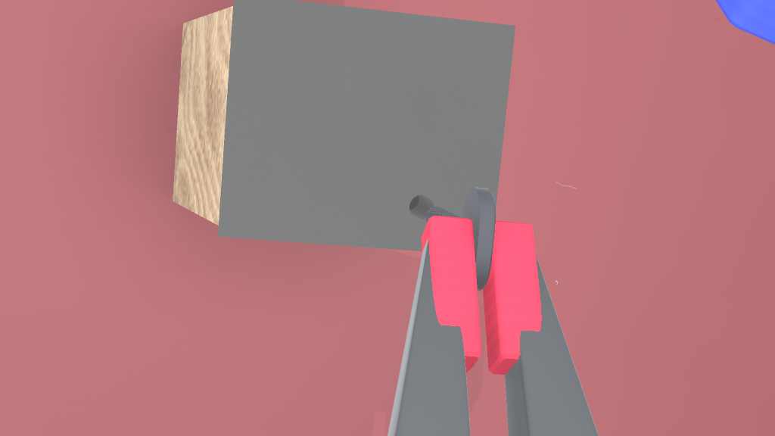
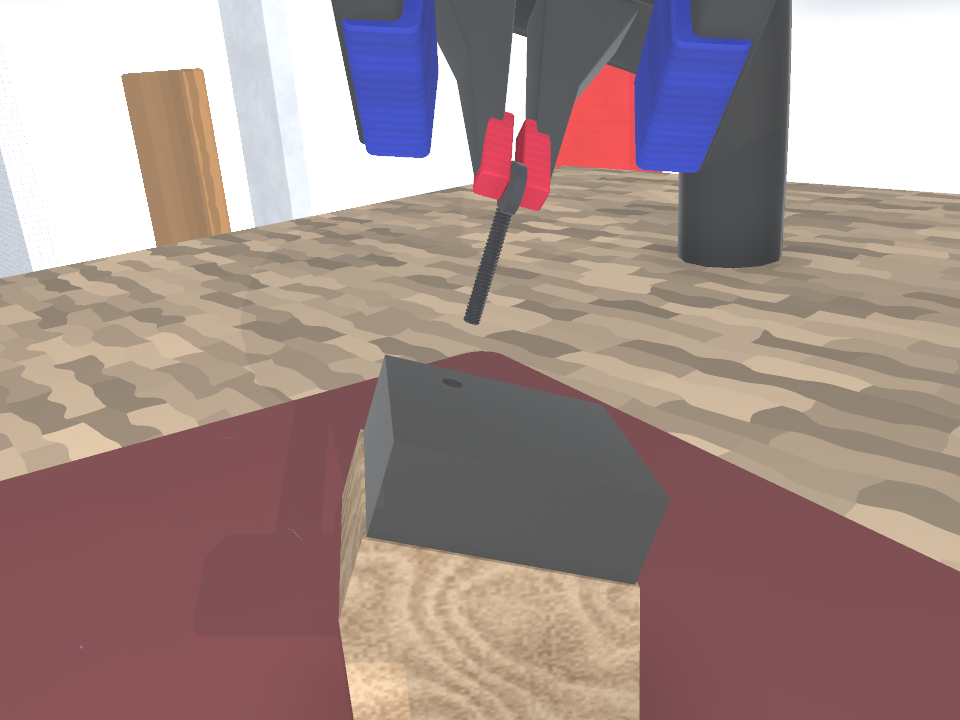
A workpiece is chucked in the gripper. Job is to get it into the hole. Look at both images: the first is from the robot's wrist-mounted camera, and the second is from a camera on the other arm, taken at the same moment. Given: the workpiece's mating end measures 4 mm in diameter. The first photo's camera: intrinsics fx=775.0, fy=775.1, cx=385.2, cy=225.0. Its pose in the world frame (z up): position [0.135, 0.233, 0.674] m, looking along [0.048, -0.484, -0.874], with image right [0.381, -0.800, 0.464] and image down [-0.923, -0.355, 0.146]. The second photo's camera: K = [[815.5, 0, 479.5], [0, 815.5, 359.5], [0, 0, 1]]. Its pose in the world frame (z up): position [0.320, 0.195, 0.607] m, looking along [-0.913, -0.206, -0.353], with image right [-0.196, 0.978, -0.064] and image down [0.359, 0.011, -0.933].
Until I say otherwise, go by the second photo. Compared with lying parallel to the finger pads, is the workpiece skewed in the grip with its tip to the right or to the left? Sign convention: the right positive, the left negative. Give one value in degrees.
0

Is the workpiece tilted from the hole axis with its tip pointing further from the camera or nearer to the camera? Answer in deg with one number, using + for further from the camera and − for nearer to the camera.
1

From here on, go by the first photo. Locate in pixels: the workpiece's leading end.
[435, 216]

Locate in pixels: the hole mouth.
[421, 207]

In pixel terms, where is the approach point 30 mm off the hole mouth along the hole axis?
[451, 225]

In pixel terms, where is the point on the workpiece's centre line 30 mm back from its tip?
[474, 238]

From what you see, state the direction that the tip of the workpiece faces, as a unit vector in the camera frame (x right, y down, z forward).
[-0.13, -0.12, 0.98]

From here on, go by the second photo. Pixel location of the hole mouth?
[452, 383]

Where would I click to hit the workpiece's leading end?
[471, 321]

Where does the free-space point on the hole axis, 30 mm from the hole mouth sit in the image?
[489, 261]

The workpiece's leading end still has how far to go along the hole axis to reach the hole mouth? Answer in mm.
15.4 mm

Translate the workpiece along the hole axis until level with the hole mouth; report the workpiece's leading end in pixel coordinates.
[452, 382]

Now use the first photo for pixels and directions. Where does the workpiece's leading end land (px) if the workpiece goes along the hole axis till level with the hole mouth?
[421, 207]

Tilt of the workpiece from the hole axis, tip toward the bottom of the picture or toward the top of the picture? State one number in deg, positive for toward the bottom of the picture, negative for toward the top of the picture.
0

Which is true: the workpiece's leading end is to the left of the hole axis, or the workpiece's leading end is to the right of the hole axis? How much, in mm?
0.0 mm
